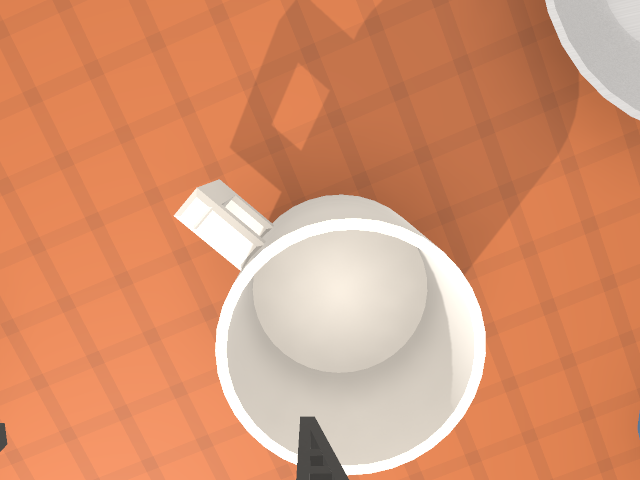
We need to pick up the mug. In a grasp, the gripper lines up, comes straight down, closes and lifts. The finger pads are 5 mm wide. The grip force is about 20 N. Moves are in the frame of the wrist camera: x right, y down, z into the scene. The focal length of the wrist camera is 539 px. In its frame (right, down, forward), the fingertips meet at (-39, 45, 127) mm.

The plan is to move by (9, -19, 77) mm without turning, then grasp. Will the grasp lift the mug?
Yes
